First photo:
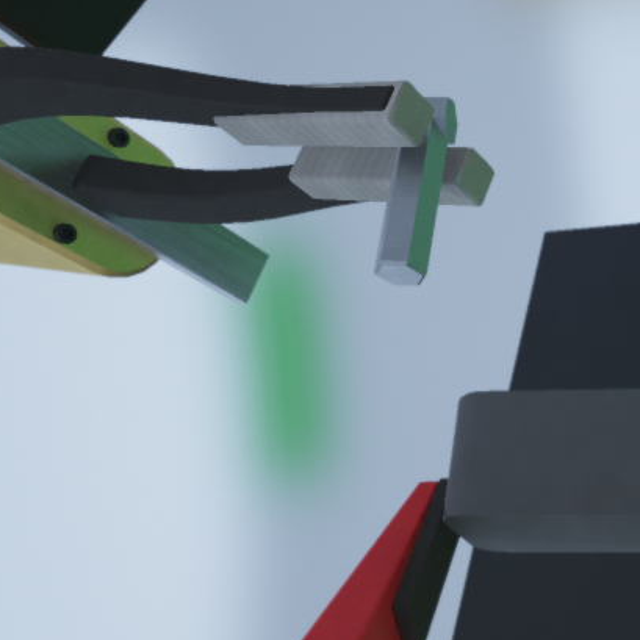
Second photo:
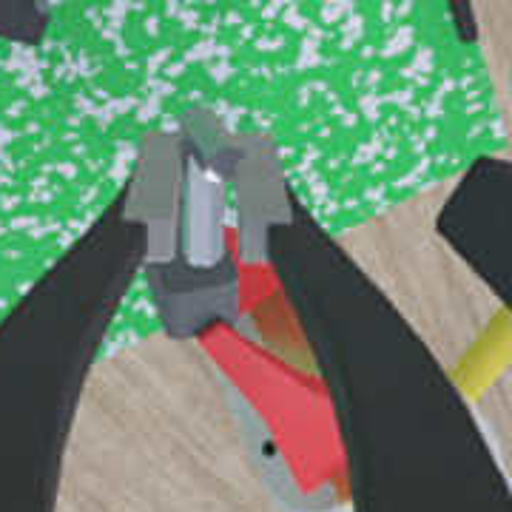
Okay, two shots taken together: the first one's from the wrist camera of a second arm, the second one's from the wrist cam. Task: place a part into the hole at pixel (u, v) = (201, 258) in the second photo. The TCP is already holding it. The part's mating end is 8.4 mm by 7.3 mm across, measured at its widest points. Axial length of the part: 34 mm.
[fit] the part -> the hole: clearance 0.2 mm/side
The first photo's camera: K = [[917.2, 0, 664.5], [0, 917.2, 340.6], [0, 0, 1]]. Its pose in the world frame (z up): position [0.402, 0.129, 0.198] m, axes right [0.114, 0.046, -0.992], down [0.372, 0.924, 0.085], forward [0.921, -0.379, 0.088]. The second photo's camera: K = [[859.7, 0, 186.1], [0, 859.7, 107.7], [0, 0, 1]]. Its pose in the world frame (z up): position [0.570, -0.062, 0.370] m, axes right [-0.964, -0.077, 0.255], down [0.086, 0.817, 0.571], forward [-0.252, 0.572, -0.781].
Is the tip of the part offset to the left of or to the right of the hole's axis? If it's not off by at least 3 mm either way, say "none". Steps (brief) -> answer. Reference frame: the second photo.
Tip at (202, 255), hole at (201, 258)
Gap along the axis ≈ 26.0 mm
Pushed straight in, it lands at (201, 344)
Its miss has a component of 1.5 px right
Scale that way ≈ 4.27 px/mm
Offset = 1.5 / 4.27 = 0.4 mm
=> none

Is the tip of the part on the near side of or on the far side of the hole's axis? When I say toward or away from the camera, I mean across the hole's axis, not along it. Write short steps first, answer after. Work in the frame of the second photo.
The second photo: tip at (202, 255), hole at (201, 258)
The first photo: tip at (399, 275), hole at (543, 411)
Let g be the gap along the axis, d the offset away from the second photo's camera, and s the offset to the right in the second photo
s ≈ 0.4 mm
In the second photo it looks 0.5 mm out along the axis: 0.74 g + 0.67 d = 0.5
In the first photo it looks -24.0 mm across the axis (right is positive): 0.86 d - 0.52 s = -24.0
Solving: g = 25.7 mm, d = -27.7 mm
=> Near side
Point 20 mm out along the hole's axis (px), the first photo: (555, 280)
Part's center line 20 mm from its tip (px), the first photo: (418, 170)
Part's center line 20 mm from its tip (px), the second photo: (203, 177)
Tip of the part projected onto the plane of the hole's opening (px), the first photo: (372, 433)
